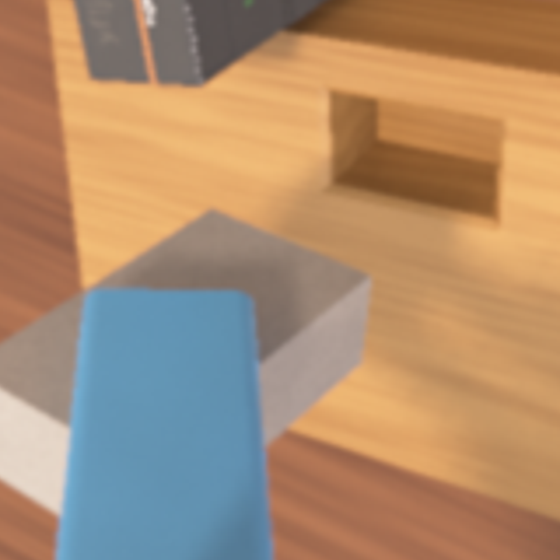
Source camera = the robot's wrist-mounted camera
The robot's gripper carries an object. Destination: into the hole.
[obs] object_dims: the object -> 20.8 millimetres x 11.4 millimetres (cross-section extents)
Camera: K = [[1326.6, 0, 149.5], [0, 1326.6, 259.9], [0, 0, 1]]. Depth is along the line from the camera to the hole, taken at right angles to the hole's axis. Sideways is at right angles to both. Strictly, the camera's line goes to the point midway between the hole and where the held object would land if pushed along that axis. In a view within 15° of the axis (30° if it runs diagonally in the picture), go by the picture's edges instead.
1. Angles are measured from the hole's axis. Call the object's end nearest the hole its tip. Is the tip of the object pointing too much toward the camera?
Yes
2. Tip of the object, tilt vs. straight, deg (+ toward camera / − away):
3°
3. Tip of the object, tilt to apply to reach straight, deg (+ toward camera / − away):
-3°
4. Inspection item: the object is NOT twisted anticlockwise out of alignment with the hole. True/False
True
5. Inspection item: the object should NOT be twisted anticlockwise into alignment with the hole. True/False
False
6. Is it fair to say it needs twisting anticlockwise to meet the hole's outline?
Yes
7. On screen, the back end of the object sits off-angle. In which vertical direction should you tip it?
Down
